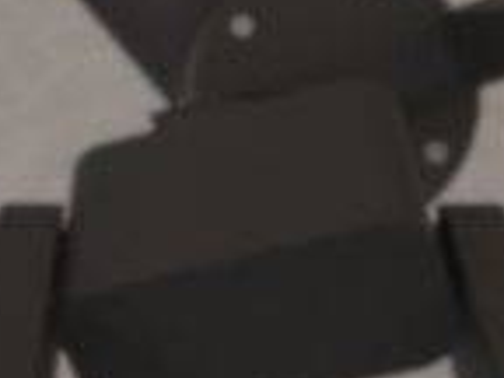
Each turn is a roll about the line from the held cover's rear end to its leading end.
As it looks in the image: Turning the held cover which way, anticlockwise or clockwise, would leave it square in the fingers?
clockwise

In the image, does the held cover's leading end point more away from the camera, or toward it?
away
